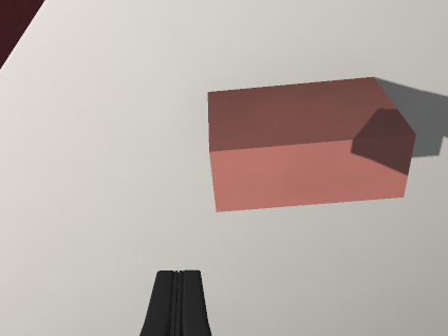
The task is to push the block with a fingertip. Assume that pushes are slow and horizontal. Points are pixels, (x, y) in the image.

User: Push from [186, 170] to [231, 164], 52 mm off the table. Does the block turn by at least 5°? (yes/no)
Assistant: no
